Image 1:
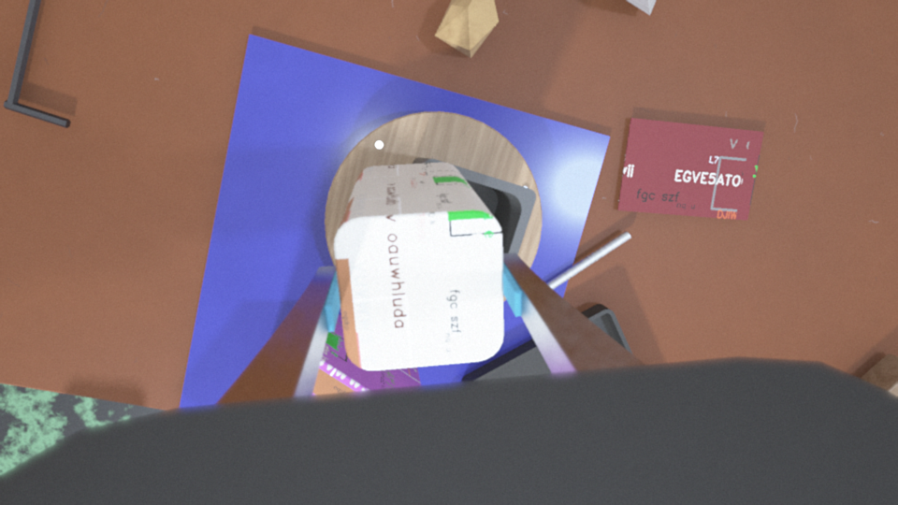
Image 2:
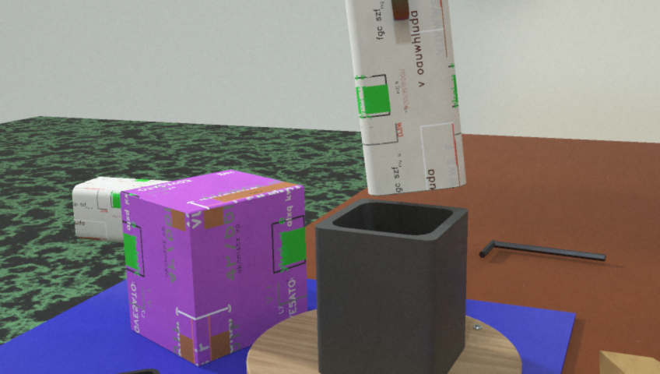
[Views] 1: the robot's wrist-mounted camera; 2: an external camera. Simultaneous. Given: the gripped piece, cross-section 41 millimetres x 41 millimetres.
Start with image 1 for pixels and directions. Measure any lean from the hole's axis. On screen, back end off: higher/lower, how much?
Lower, 7°
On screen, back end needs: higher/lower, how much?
Higher, 7°
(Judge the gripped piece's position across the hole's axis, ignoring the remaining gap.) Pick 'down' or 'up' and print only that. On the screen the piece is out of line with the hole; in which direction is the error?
up
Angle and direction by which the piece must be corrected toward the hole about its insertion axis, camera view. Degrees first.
20° clockwise
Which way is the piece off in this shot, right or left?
It's off to the left.
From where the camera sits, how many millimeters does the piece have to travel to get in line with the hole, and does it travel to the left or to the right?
23.9 mm, to the right
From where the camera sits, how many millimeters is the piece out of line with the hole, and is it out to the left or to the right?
23.9 mm, to the left
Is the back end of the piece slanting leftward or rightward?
It slants leftward.
